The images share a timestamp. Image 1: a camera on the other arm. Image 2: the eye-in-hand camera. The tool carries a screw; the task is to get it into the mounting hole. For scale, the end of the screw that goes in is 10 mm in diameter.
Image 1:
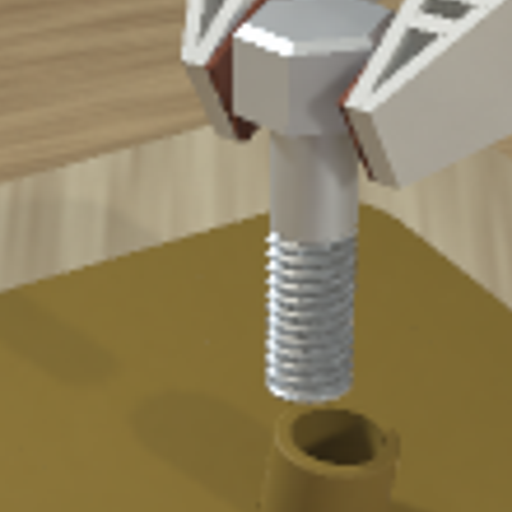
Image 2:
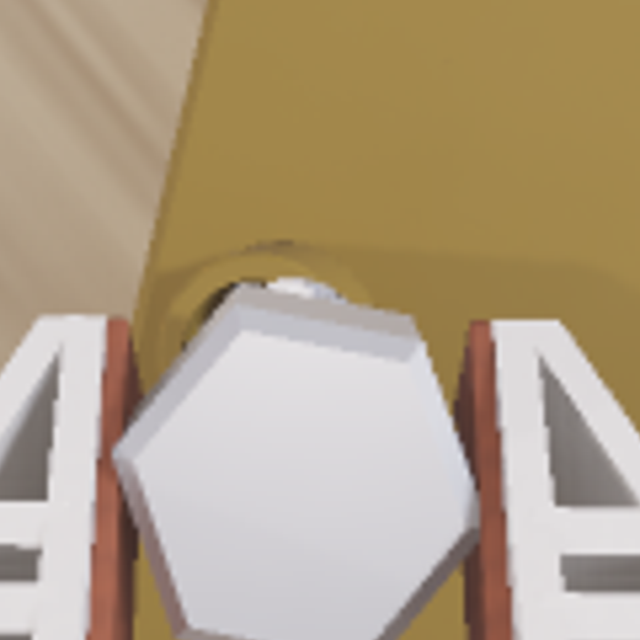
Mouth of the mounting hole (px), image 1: (337, 436)
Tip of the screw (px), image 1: (309, 385)
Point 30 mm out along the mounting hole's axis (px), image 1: (383, 207)
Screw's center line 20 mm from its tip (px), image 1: (313, 220)
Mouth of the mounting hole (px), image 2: (255, 358)
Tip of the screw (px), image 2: (298, 350)
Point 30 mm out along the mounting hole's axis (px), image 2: (142, 431)
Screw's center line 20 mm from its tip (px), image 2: (298, 404)
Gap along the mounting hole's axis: 5.4 mm
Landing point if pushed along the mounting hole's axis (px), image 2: (312, 340)
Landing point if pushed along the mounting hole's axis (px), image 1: (302, 424)
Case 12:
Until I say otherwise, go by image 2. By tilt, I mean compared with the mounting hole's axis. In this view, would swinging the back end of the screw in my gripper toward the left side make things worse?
No
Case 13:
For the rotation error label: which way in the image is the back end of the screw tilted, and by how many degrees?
Right, 11°
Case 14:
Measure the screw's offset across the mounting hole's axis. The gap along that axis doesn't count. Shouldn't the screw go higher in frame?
No
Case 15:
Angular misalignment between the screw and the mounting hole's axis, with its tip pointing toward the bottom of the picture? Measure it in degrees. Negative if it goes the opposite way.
-1
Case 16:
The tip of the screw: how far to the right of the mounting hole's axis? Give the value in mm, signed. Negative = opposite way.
4.3
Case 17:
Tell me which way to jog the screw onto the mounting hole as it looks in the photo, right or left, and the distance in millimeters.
Left, 4.3 millimeters
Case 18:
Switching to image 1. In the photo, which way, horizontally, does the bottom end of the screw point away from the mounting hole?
Right
